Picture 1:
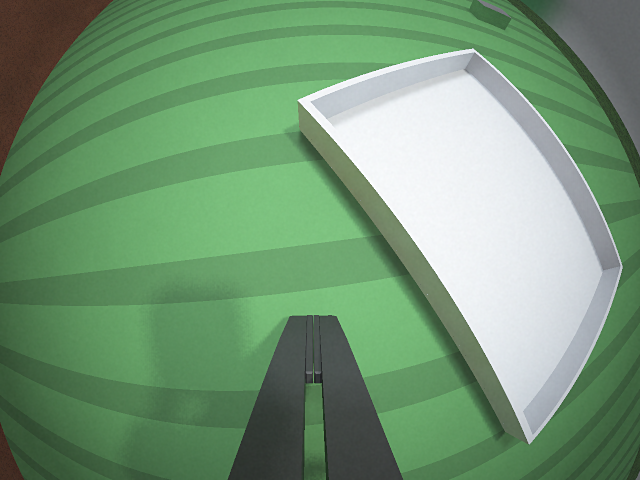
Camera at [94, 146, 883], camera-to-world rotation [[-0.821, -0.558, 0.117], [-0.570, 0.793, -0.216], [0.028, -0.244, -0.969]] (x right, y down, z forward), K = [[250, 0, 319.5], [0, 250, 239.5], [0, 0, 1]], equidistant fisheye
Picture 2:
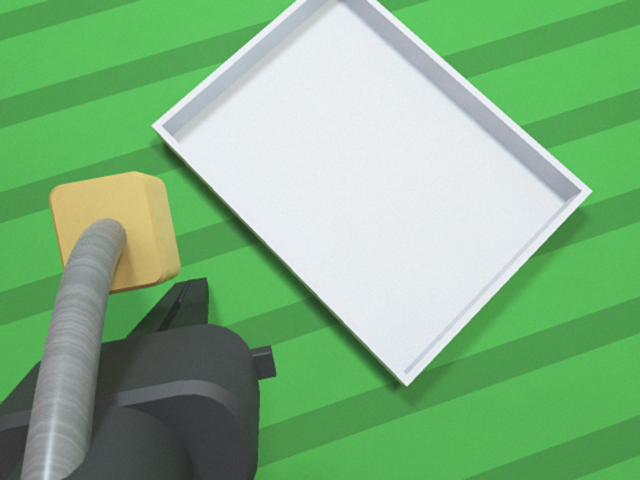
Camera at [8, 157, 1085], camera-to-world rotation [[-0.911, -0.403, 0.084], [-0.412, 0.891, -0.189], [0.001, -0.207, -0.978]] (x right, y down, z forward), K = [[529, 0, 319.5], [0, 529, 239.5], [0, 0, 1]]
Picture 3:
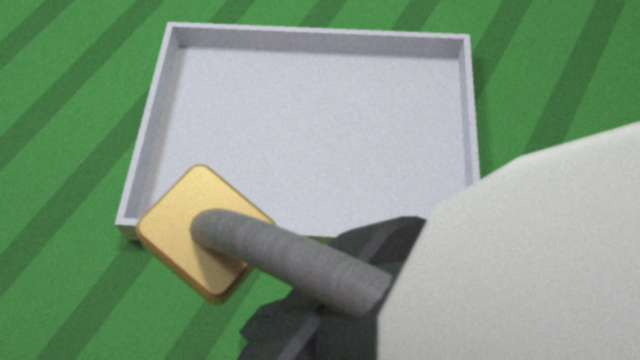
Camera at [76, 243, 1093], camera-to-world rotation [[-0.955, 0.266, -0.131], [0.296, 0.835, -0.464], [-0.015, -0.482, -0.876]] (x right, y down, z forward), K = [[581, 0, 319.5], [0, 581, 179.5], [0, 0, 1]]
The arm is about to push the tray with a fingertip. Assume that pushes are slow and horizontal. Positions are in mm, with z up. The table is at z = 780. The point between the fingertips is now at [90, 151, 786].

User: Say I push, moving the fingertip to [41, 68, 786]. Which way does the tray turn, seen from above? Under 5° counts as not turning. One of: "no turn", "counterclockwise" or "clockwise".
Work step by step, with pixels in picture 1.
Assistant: The push goes from [313, 319] to [490, 222].
In picture 1, it goes mostly right.
The center of mass is at [516, 209].
The push's line passes through the center of mass.
Pushing right, through the center of mass, slides it with almost no turn.
Answer: no turn
